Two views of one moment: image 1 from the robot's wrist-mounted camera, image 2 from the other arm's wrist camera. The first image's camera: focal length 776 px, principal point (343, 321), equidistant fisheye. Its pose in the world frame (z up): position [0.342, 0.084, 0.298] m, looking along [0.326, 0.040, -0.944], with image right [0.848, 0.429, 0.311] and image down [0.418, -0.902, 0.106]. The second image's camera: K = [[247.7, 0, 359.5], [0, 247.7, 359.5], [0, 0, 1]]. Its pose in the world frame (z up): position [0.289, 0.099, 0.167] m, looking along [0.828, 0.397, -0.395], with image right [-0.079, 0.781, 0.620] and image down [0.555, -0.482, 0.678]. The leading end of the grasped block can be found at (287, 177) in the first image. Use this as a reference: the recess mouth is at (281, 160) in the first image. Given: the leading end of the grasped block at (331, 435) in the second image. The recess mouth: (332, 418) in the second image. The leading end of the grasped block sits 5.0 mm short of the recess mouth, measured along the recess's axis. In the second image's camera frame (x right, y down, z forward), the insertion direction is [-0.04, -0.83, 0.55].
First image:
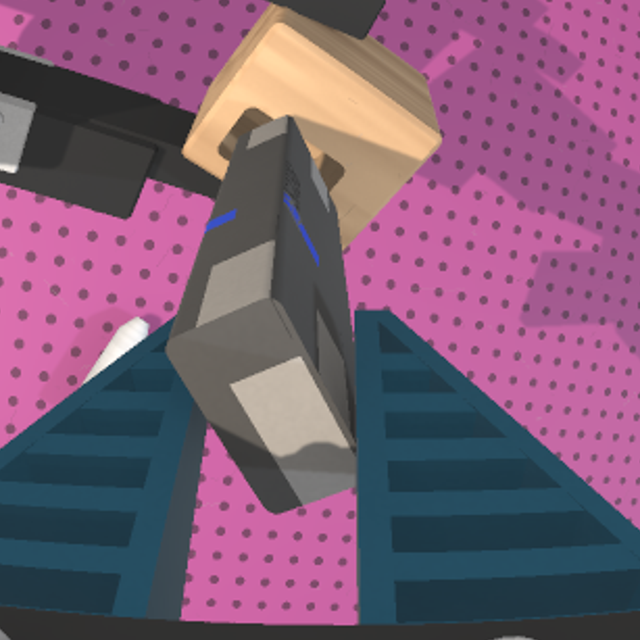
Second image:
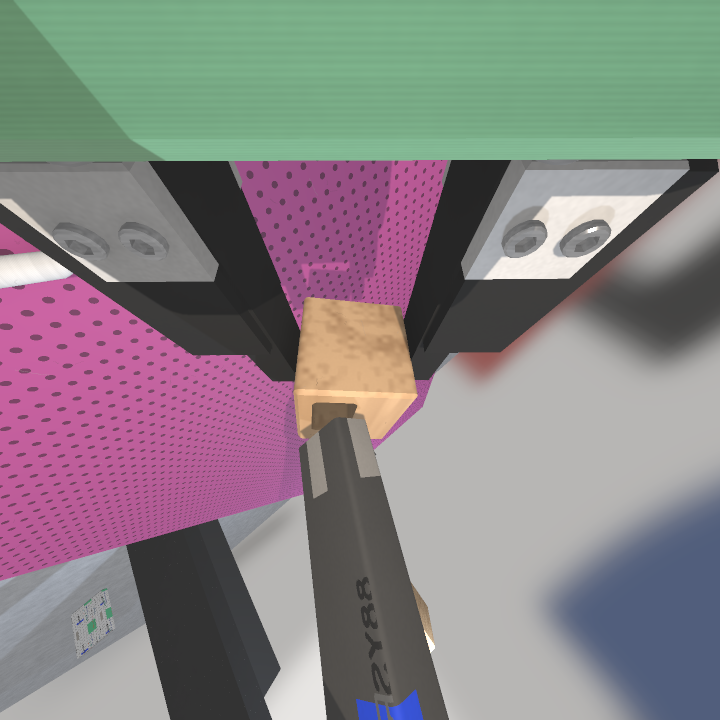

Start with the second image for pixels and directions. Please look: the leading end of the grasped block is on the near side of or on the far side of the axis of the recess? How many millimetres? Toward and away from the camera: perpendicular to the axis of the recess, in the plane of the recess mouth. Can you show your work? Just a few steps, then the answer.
The second image: leading end at (331, 435), recess at (332, 418)
The first image: leading end at (287, 177), recess at (281, 160)
Let g be the gap along the axis, d the offset away from the second image's camera, and s the offset to the right in the second image
s ≈ -0.2 mm
In the second image it looks 5.4 mm out along the axis: 0.94 g + 0.35 d = 5.4
In the first image it looks 1.8 mm across the axis (right is positive): 0.92 d + 0.39 s = 1.8
Solving: g = 5.0 mm, d = 2.0 mm
So: 2.0 mm to the far side
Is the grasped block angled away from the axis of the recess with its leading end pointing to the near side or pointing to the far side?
far side
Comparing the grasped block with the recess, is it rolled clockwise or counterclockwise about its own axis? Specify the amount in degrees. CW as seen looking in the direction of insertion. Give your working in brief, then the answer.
Across its leading end, its midline runs from (314, 434) to (346, 435)
Matched to the recess, that would run from (312, 438) to (349, 431)
So it's rolled about 29° clockwise
So: 29 deg clockwise
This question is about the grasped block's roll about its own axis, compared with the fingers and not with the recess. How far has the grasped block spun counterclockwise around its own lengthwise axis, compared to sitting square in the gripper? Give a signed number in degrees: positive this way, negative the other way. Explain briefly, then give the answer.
Across its leading end, its midline runs from (314, 434) to (346, 435)
Square in the fingers, that would run from (320, 431) to (340, 438)
So it's rolled about 24° counterclockwise
So: 24
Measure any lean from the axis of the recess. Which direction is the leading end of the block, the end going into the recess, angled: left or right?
left
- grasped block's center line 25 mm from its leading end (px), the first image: (285, 216)
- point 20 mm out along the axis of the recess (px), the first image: (273, 208)
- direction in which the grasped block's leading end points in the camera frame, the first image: [-0.05, -0.44, 0.90]
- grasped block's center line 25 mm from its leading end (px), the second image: (347, 523)
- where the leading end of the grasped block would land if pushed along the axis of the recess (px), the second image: (331, 420)
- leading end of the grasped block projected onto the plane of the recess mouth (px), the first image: (289, 166)
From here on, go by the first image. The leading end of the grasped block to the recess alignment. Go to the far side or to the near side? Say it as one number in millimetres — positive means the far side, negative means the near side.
-1.1
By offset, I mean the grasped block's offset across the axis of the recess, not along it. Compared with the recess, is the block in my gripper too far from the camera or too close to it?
It's too far from the camera.
